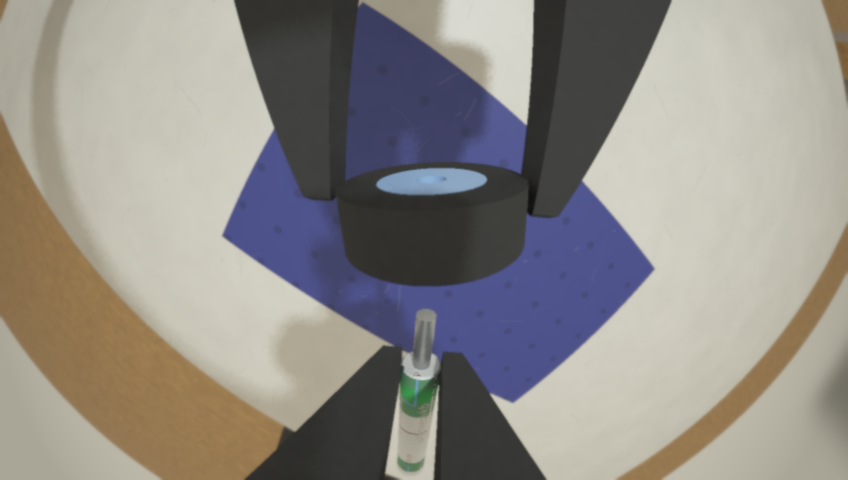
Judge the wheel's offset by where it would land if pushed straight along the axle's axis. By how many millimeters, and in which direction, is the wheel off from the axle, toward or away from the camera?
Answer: 2.0 mm toward the camera
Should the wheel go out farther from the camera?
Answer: Yes
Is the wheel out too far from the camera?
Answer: No
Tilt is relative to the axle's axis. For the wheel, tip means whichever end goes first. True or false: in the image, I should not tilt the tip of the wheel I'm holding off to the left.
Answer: False
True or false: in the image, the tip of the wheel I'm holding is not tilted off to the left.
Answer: True
